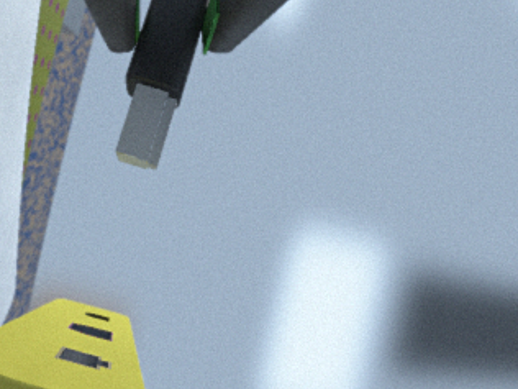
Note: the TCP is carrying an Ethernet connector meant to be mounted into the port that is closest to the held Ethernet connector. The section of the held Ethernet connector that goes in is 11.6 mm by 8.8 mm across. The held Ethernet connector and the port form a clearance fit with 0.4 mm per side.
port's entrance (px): [79, 357]
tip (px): [131, 161]
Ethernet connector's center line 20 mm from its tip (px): [159, 73]
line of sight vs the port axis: 79°
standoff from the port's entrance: 42 mm
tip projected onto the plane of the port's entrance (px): [79, 357]
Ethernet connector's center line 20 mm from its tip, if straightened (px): [154, 74]
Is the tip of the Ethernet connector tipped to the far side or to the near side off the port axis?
far side
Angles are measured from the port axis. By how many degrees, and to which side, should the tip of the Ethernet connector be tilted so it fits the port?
2° to the right
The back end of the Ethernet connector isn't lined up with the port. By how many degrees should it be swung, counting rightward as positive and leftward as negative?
-2°
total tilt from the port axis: 5°
